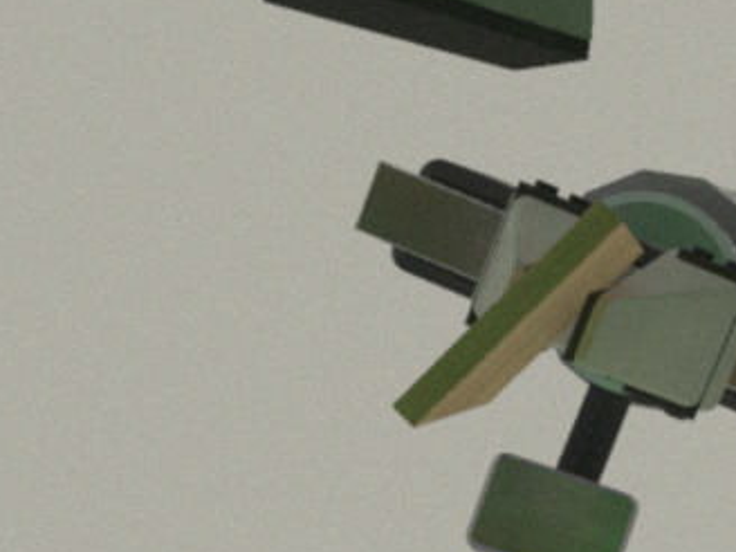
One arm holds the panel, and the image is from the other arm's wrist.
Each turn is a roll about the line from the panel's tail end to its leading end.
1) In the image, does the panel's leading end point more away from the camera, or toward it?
toward
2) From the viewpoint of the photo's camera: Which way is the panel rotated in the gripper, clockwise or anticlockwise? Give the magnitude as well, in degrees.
clockwise, 23°
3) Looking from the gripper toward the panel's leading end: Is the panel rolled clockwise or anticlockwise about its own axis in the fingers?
anticlockwise
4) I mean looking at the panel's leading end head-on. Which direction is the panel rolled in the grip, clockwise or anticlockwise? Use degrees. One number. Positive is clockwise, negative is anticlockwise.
23
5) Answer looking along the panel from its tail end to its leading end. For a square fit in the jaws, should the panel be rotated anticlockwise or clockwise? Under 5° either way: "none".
clockwise
